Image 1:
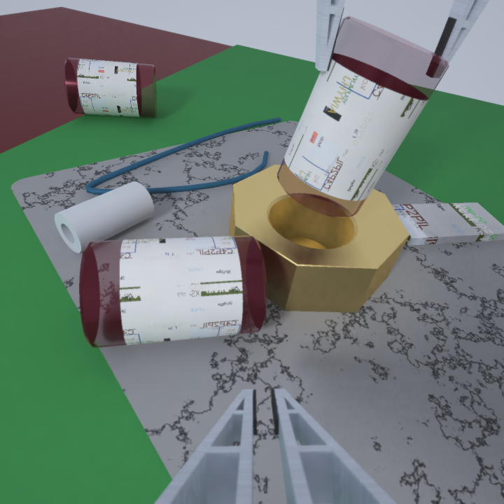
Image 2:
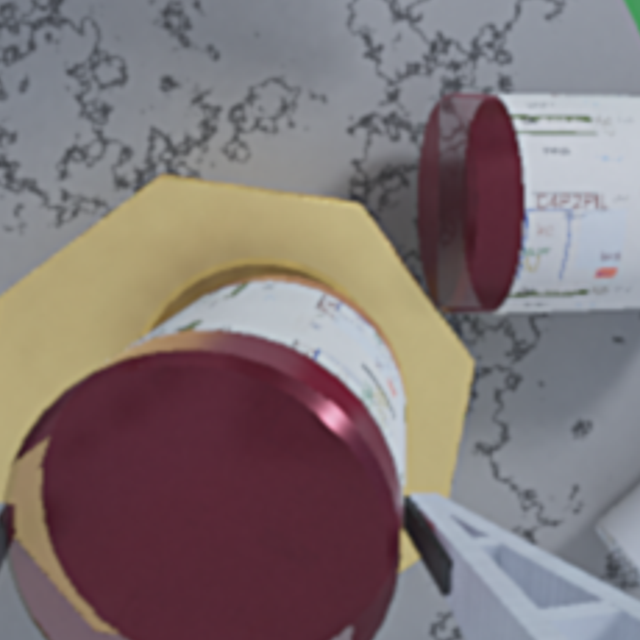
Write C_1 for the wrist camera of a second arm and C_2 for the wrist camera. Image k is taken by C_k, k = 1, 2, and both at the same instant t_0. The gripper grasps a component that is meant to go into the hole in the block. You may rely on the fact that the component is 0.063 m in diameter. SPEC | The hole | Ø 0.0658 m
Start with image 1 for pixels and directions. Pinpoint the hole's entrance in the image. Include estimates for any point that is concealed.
(312, 218)

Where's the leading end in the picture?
(317, 191)

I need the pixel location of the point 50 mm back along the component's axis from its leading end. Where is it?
(352, 125)

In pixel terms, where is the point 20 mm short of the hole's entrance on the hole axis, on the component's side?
(318, 196)

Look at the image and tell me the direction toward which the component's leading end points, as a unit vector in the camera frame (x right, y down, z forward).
[-0.33, 0.73, 0.60]

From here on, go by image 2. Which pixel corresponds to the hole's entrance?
(259, 385)

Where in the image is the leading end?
(277, 400)

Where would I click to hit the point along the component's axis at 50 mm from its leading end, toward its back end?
(244, 458)

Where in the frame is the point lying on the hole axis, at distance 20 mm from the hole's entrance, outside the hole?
(265, 402)

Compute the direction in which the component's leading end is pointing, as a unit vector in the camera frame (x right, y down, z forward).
[0.22, 0.02, 0.98]

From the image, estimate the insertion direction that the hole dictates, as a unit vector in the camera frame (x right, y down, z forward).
[0.00, 0.01, 1.00]

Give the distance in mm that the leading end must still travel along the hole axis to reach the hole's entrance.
24.9 mm

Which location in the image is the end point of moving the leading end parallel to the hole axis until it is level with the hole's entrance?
(268, 378)

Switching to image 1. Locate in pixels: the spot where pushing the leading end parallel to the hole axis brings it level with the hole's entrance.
(309, 219)

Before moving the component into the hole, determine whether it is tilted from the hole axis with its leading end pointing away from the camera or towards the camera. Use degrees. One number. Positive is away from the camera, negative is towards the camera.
-6

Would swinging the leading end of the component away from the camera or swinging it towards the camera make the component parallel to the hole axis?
away

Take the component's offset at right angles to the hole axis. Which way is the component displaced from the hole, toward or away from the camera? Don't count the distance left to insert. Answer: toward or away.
toward

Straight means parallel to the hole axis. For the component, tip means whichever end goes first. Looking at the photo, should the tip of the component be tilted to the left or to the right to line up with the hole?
To the right.

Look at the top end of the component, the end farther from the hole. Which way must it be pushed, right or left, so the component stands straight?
Left

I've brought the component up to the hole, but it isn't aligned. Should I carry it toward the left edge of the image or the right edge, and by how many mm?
The right edge, 1.4 mm
